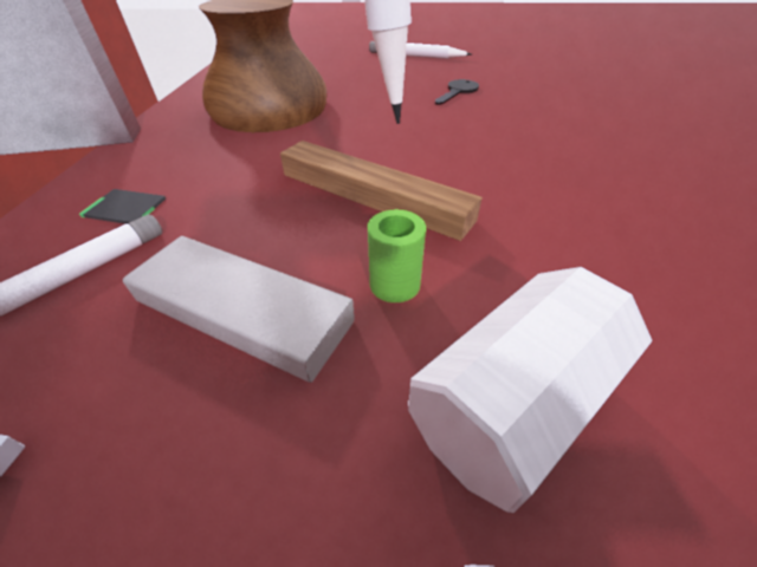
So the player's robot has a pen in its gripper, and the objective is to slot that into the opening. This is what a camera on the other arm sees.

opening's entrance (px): (396, 226)
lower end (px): (398, 123)
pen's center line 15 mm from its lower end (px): (392, 63)
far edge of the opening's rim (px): (396, 215)
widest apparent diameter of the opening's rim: 37 px
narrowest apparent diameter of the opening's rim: 22 px
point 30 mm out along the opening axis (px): (399, 143)
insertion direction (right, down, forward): [0.01, 0.70, 0.72]
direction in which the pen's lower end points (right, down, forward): [0.13, 0.74, 0.67]
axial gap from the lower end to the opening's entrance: 0.0357 m
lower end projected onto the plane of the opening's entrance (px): (395, 225)
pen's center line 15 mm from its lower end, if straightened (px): (399, 63)
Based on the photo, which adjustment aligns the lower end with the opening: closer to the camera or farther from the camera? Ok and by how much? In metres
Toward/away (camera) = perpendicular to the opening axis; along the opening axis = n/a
0.0000 m
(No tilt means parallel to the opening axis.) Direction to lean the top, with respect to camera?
Toward the camera.
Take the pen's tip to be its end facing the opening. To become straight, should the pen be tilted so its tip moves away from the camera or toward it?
It should be tilted so its tip moves away from the camera.
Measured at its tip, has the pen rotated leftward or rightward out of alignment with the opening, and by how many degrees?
Rightward, 6.9°
